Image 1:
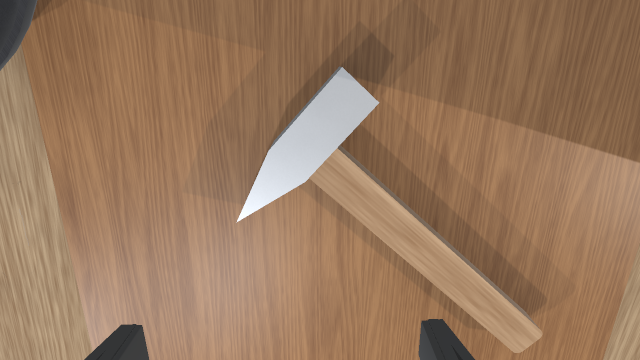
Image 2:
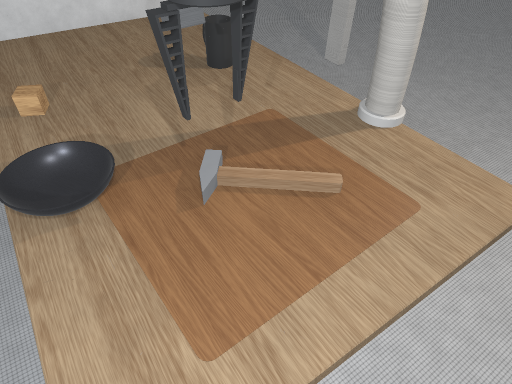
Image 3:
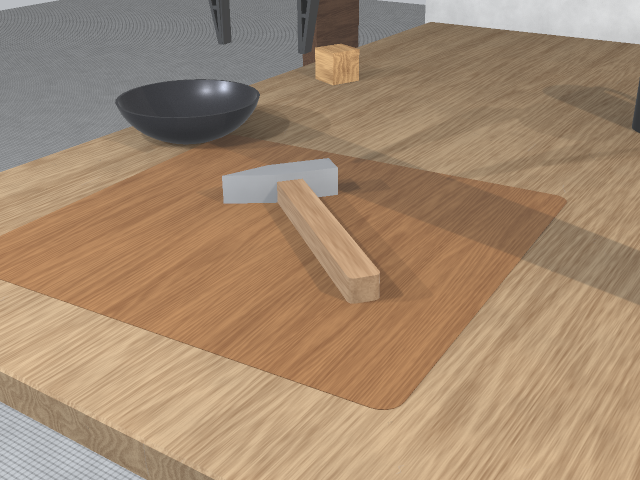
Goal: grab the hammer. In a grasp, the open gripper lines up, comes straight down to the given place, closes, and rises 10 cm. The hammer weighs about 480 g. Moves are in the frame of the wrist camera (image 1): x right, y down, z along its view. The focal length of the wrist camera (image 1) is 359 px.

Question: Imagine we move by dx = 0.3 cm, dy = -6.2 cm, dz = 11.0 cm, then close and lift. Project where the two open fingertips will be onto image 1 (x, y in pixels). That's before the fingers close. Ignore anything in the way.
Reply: [244, 145] and [370, 143]

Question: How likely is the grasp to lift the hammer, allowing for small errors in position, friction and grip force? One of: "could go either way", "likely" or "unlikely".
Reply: could go either way
